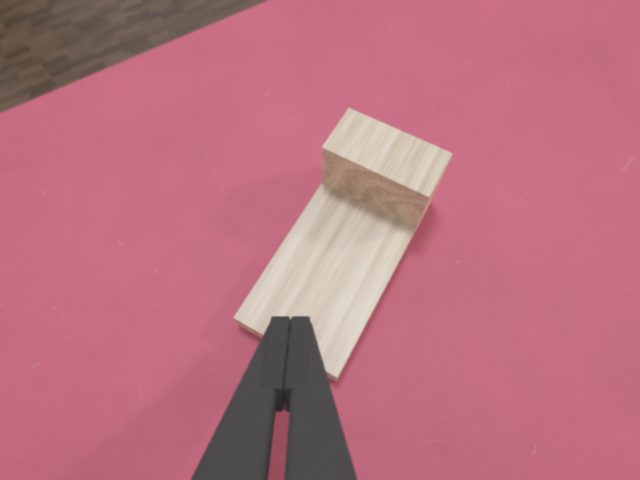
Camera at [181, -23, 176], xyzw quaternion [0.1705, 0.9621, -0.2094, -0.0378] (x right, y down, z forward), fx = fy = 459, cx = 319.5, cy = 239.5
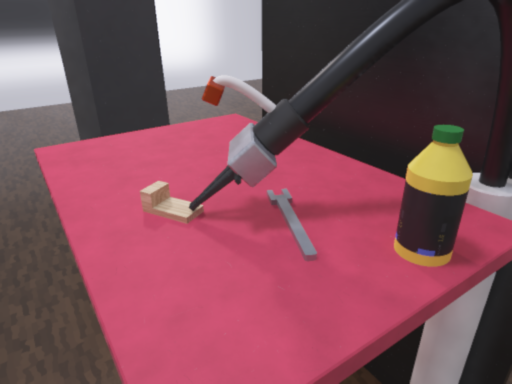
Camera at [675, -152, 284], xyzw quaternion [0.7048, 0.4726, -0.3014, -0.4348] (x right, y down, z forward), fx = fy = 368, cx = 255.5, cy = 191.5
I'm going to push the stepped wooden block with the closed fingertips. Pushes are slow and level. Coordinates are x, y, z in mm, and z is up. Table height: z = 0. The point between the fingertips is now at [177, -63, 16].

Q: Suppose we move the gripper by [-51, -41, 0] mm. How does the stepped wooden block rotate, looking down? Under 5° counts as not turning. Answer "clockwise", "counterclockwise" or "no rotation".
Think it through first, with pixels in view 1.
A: The push goes from [290, 326] to [377, 188].
In view 1, it goes mostly up.
The center of mass is at [356, 223].
The push's line passes through the center of mass.
Pushing up, through the center of mass, slides it with almost no turn.
Answer: no rotation

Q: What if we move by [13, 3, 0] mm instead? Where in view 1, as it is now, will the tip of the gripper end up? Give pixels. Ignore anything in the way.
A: [257, 348]
